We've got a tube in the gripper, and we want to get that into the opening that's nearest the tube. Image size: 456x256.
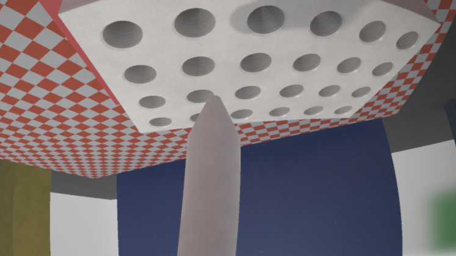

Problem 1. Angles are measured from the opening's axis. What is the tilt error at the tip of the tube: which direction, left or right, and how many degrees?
Right, 8°
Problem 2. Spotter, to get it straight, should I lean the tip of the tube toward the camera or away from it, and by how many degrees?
Toward the camera, 3°
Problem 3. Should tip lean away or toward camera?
toward
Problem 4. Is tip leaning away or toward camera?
away
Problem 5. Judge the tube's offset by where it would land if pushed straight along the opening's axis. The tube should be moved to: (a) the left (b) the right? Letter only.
a
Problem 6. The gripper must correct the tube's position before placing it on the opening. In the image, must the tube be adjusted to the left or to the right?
To the left
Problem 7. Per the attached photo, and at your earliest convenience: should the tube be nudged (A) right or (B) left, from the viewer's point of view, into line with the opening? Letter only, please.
B
